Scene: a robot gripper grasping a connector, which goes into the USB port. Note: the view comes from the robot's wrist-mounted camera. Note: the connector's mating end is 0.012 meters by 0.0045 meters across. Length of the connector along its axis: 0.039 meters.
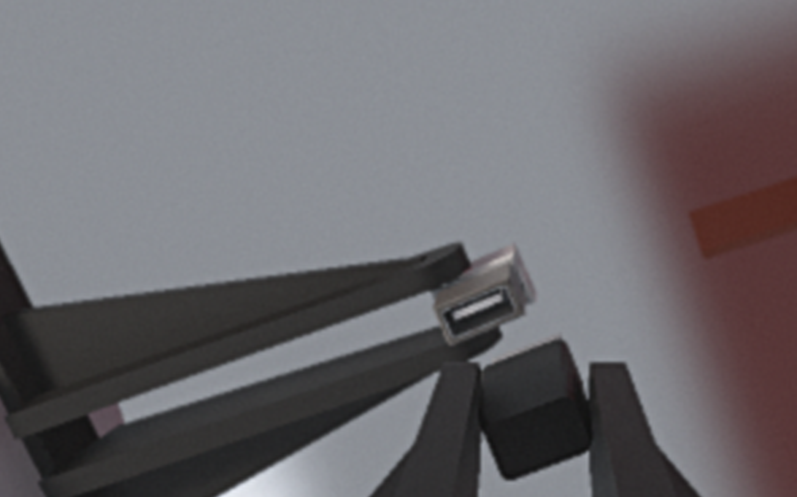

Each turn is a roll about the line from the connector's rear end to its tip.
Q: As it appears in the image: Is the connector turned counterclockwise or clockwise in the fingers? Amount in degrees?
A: 21.1 deg counterclockwise

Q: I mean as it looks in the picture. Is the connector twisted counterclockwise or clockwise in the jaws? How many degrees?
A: 21.1 deg counterclockwise

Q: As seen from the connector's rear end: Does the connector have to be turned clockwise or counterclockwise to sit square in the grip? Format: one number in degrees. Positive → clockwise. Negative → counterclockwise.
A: +21.1

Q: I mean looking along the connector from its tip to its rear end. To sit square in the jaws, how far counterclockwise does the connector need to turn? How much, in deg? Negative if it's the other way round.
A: +21.1

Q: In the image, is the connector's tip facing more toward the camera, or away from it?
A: Away
